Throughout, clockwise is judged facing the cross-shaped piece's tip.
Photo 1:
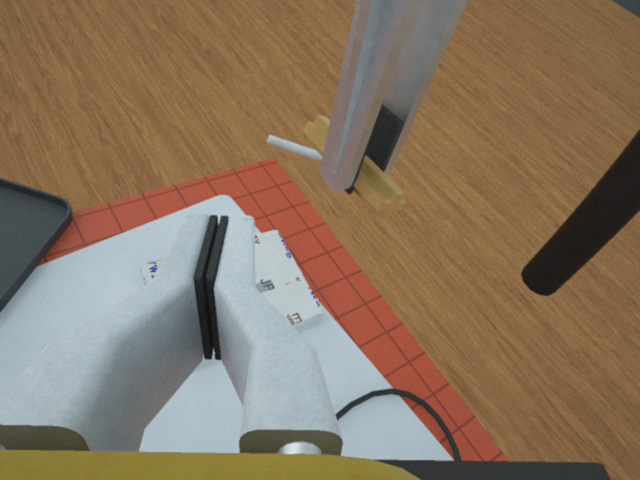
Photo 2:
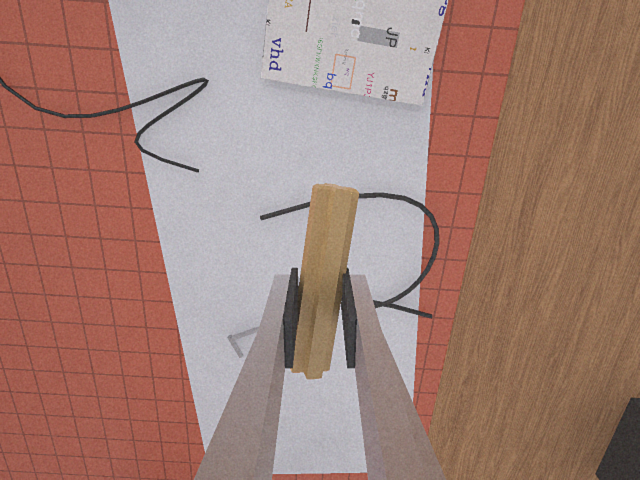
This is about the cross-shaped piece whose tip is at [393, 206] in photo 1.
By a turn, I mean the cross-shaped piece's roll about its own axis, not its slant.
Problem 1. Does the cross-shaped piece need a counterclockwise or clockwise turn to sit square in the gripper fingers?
Counterclockwise
